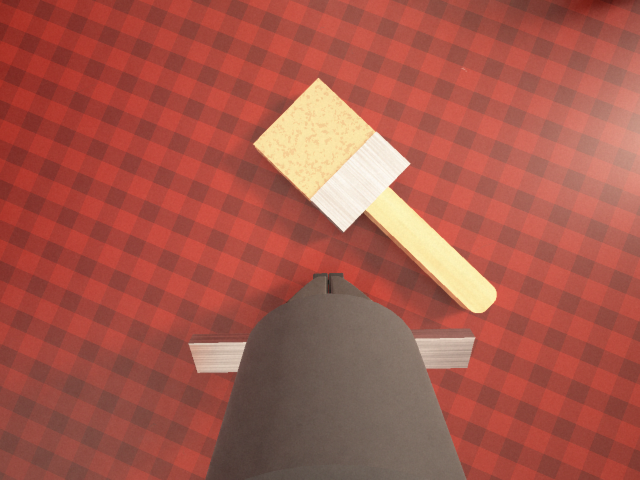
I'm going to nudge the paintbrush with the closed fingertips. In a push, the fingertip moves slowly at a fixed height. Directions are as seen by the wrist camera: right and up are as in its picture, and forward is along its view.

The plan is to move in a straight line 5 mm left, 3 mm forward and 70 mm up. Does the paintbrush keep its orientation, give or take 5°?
No.
